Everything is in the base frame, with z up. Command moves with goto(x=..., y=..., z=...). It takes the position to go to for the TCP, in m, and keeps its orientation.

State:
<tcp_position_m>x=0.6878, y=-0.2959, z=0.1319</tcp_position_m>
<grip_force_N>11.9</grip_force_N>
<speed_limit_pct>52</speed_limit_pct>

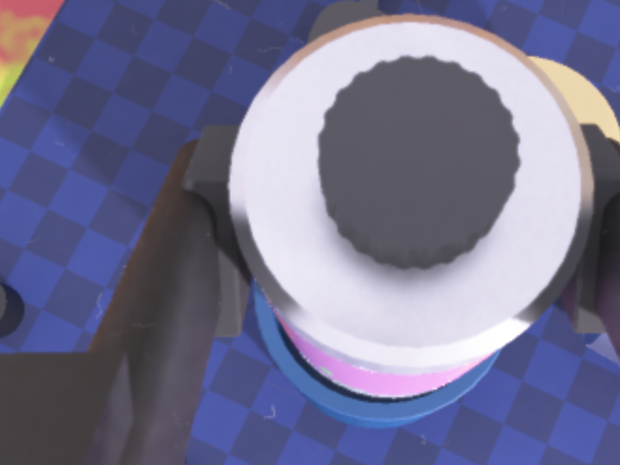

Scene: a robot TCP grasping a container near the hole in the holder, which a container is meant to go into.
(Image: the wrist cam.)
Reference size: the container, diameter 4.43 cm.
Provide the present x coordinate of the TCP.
0.6878
